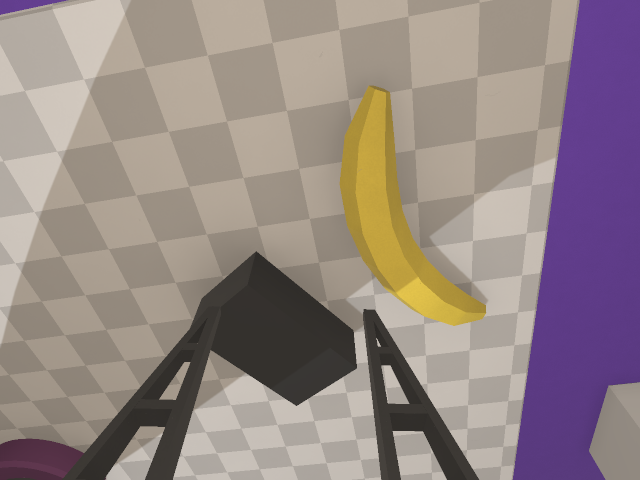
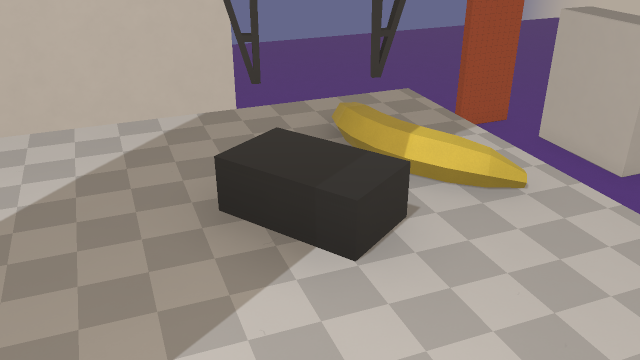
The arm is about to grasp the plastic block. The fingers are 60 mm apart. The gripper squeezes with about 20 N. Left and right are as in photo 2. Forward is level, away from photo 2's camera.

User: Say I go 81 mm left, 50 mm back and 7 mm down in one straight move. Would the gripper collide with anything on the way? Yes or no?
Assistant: No
